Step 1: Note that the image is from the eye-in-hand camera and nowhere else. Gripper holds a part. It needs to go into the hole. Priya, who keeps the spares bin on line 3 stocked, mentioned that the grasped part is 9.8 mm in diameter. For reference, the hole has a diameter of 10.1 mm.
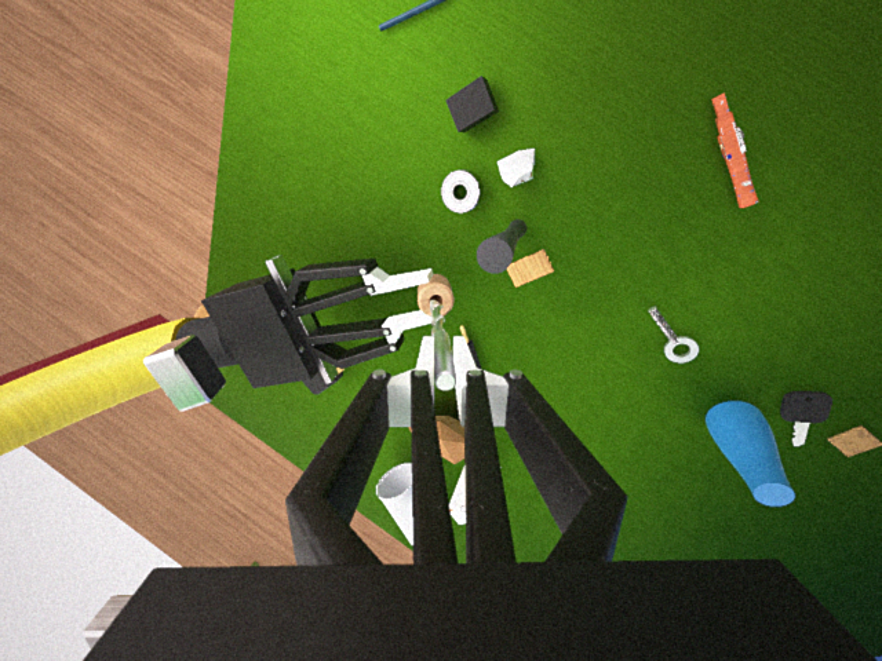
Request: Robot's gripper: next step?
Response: It's lined up and straight, so slide it straight in.

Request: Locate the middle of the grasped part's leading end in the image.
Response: (436, 304)

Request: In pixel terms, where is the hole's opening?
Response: (435, 301)

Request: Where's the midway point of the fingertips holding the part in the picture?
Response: (443, 353)

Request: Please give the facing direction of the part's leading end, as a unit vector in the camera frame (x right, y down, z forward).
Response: [-0.05, -0.39, 0.92]

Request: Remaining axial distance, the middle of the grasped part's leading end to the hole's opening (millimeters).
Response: Unclear from this far: about 0 to 25 mm. A closer look would settle it.

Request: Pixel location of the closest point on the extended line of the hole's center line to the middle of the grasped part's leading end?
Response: (436, 304)

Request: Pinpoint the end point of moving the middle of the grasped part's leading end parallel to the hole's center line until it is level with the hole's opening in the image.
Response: (435, 301)

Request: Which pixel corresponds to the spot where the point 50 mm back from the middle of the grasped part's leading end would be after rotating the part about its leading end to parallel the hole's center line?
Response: (439, 332)
